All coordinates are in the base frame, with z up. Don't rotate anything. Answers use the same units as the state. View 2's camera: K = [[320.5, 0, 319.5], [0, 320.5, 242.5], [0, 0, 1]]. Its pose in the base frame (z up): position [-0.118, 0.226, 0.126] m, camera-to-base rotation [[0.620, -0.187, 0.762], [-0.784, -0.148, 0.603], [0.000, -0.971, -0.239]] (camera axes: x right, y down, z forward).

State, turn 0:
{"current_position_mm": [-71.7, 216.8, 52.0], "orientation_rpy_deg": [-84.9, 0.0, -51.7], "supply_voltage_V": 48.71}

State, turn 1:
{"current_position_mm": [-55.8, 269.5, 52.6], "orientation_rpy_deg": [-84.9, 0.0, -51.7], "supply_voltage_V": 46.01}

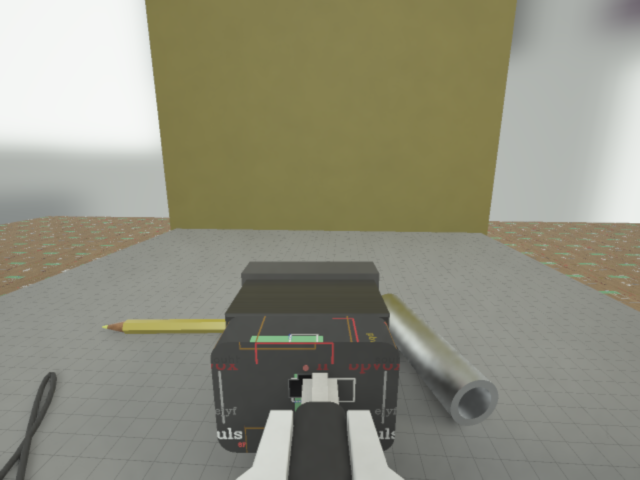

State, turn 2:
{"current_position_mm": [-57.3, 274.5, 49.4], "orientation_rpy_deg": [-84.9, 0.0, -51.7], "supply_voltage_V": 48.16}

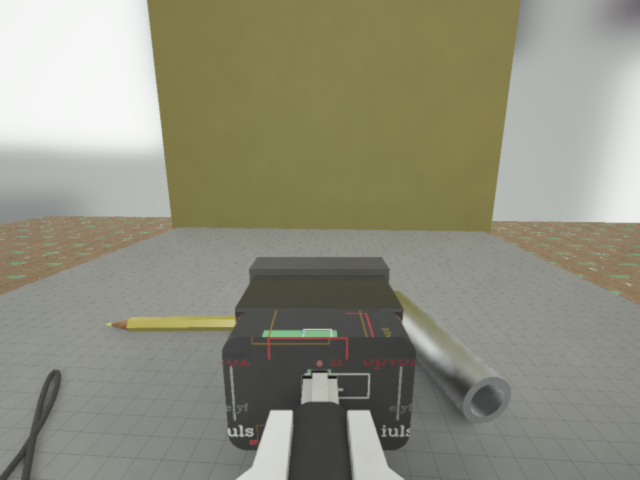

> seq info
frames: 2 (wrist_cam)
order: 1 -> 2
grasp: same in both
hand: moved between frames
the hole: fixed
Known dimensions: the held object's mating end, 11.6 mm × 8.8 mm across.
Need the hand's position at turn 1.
[-55.8, 269.5, 52.6]

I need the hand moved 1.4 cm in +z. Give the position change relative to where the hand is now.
[0.0, 0.0, 14.0]
